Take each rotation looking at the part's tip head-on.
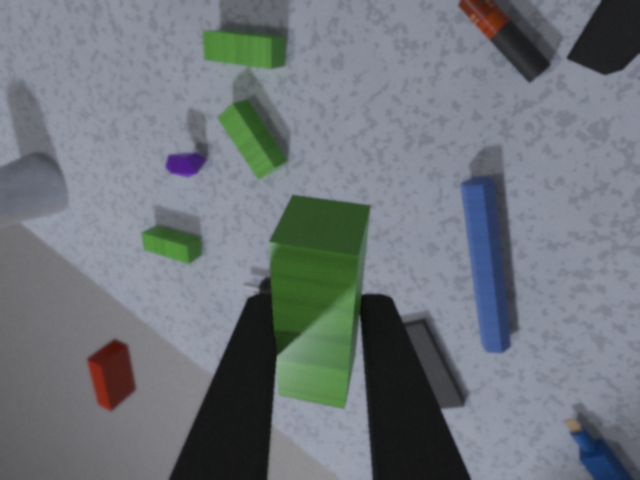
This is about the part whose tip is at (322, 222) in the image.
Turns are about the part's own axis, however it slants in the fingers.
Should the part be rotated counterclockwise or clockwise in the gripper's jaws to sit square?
counterclockwise
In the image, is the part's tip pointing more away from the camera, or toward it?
toward
